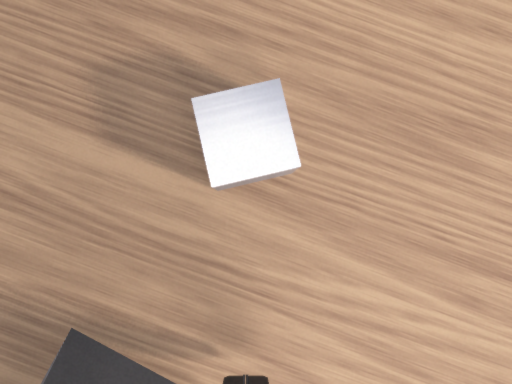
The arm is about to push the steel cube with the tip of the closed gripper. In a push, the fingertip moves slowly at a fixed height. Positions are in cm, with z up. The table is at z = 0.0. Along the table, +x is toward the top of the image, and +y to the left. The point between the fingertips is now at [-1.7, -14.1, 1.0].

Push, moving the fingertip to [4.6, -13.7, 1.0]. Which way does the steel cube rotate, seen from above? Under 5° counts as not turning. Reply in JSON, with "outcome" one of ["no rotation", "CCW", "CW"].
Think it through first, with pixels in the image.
The push goes from [245, 380] to [233, 172].
In the image, it goes mostly up.
The center of mass is at [246, 139].
The push's line passes left of the center of mass.
Pushing up, left of the center of mass, turns it clockwise.
Answer: {"outcome": "CW"}
